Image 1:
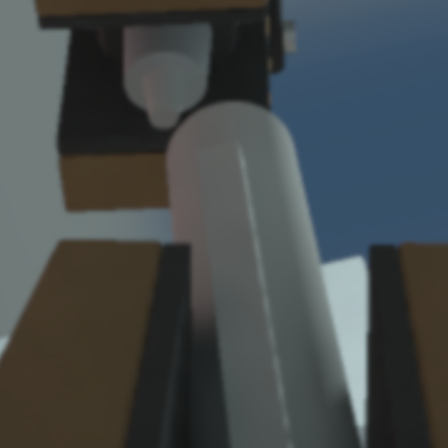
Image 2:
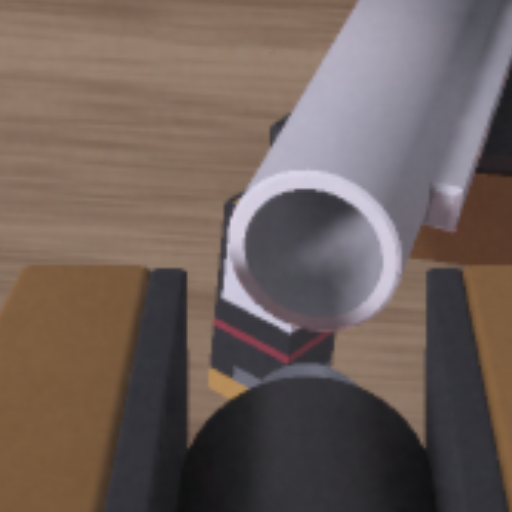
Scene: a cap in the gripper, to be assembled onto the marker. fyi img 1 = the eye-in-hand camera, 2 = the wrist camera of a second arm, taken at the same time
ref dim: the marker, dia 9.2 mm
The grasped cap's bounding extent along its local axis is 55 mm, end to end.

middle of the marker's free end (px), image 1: (163, 118)
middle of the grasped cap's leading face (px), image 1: (230, 157)
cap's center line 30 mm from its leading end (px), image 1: (261, 355)
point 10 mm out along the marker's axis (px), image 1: (160, 191)
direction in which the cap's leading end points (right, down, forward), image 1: [-0.11, -0.35, 0.93]
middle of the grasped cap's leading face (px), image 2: (312, 253)
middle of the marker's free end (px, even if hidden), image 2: (306, 386)
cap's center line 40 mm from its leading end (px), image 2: (416, 40)
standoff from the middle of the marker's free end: 6 mm
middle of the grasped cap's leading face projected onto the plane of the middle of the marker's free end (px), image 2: (313, 292)
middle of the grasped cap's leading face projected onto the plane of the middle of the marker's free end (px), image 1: (230, 112)
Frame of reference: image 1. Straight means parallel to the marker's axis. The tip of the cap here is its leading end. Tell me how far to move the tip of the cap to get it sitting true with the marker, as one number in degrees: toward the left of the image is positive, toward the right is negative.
-4.0°
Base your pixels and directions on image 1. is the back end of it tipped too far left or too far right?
right
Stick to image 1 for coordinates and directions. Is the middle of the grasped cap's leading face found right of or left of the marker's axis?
right
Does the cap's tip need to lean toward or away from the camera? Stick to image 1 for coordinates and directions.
It needs to lean toward the camera.
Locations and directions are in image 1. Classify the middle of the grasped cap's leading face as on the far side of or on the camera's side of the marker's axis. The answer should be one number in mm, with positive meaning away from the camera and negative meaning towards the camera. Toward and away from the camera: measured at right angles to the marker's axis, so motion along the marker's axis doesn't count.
-1
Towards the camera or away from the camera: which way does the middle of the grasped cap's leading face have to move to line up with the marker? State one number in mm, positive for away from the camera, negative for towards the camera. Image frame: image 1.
1
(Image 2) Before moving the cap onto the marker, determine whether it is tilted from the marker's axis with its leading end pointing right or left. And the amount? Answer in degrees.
left, 13.3°
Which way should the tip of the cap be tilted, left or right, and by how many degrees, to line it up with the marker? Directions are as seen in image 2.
Right, 13.3 degrees
